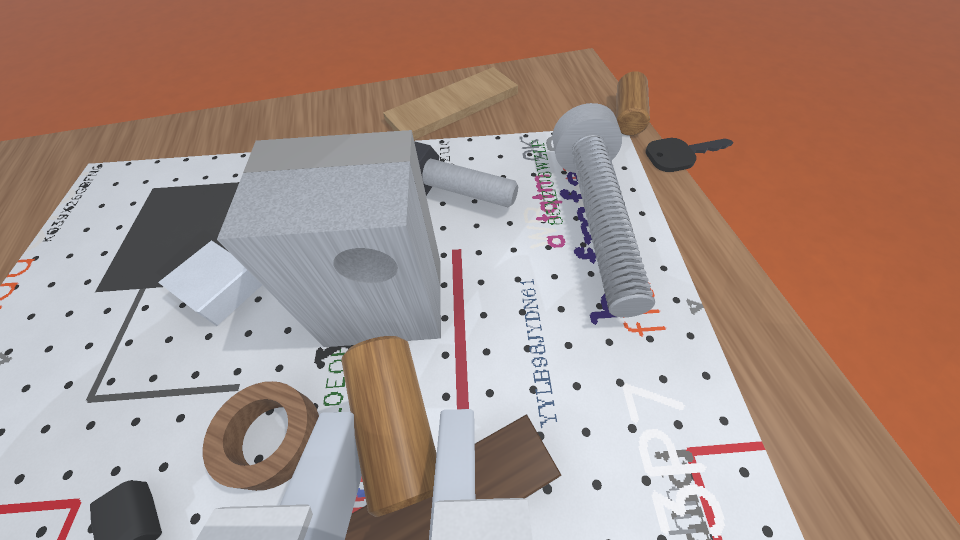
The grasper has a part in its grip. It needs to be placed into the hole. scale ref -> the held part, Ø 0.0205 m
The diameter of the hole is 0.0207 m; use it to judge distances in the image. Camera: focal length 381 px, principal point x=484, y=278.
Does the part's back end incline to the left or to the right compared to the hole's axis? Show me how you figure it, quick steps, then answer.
Tip at x=374, y=347
30 mm back along its center line: x=396, y=446
If it were straight, that would be at x=365, y=451
The difference has a component of 31.2 px to the right
At about 3.74 px/mm, that's 31.2 / 3.74 = 8.3 mm
Its back end leans asin(8.3 / 30) = 16° that way, so its tip points to the left
Answer: Right
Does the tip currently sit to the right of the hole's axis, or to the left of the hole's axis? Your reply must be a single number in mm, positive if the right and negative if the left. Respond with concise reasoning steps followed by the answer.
Tip at x=374, y=347, hole at x=366, y=266
Gap along the axis ≈ 26.2 mm
Pushed straight in, it lands at x=381, y=277
Its miss has a component of 16.2 px to the right
Scale that way ≈ 3.05 px/mm
Offset = 16.2 / 3.05 = 5.3 mm
Answer: 5.3
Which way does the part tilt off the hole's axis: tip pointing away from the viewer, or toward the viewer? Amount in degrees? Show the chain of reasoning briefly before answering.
If it were straight, the part would be seen about 67° from end-on
It's seen about 71° from end-on
Its back end leans 71 - 67 = 4° away from the viewer, so its tip points toward the viewer
Answer: 4 degrees toward
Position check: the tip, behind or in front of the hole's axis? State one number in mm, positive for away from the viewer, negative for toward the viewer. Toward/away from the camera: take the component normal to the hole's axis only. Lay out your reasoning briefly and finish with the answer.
Tip at x=374, y=347, hole at x=366, y=266
Gap along the axis ≈ 26.2 mm
Pushed straight in, it lands at x=381, y=277
Its miss has a component of 8.6 px away from the viewer
Scale that way ≈ 1.61 px/mm
Offset = 8.6 / 1.61 = 5.3 mm
Answer: 5.3
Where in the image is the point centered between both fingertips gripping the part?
x=401, y=438
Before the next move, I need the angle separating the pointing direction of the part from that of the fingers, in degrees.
40
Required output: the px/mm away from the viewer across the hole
1.7
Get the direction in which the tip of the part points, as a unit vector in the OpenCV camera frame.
[-0.32, -0.86, 0.40]
